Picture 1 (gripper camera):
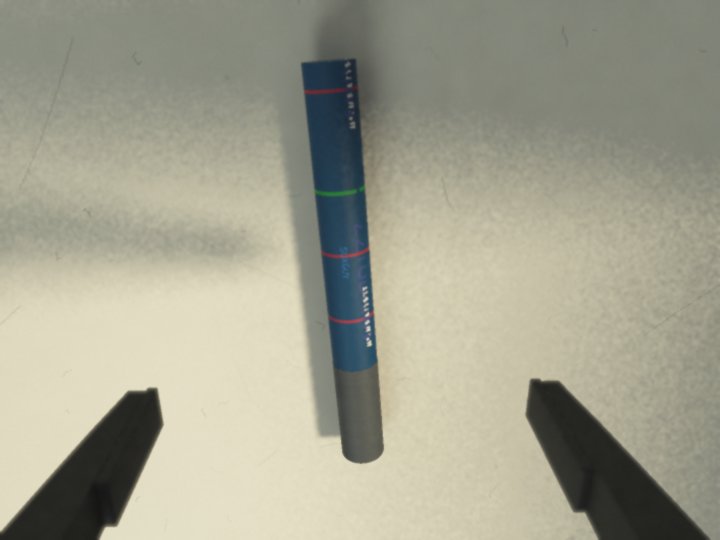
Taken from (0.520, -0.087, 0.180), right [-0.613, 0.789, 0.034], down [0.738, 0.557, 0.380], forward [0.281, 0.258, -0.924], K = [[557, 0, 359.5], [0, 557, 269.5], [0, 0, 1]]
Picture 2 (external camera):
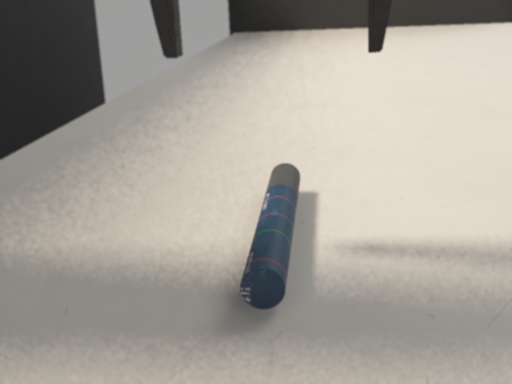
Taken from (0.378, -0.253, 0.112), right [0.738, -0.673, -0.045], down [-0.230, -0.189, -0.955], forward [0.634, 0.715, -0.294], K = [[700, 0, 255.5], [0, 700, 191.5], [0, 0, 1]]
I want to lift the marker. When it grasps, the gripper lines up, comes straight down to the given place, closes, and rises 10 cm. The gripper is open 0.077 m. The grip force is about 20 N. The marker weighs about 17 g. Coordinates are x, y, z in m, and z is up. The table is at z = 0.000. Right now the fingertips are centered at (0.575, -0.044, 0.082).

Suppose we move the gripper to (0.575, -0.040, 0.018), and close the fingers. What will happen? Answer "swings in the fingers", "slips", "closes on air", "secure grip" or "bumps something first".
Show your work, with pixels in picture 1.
Open fingertips: (231, 288) and (473, 284)
Their height above the table: 0.018 m
Way in: clear.
Between the pads: nothing. They close 0.002 m short of it.
Answer: closes on air

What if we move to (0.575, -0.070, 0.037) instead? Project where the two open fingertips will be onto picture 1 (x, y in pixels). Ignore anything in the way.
(125, 259) and (409, 254)

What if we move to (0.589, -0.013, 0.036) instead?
(273, 394) and (522, 388)

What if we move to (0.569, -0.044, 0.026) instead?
(228, 277) and (485, 273)

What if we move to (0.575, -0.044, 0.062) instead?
(185, 357) and (502, 350)
